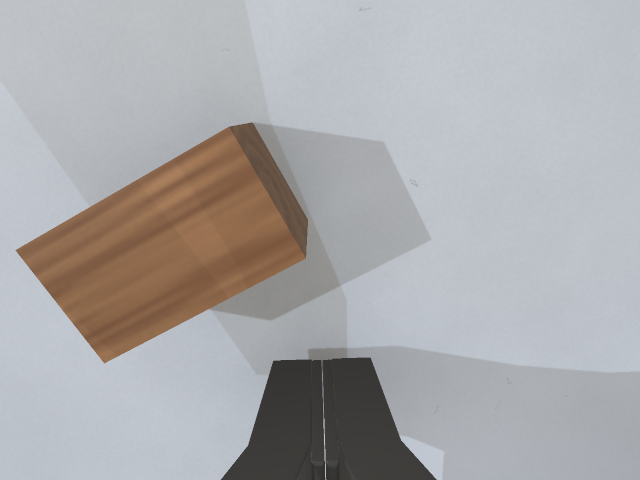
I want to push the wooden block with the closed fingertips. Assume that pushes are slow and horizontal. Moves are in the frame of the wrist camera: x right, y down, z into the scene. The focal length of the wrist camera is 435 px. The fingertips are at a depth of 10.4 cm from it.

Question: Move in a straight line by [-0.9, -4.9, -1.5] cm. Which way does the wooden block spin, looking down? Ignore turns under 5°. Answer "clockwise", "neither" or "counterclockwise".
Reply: counterclockwise

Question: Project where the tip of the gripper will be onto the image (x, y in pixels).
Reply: [280, 184]
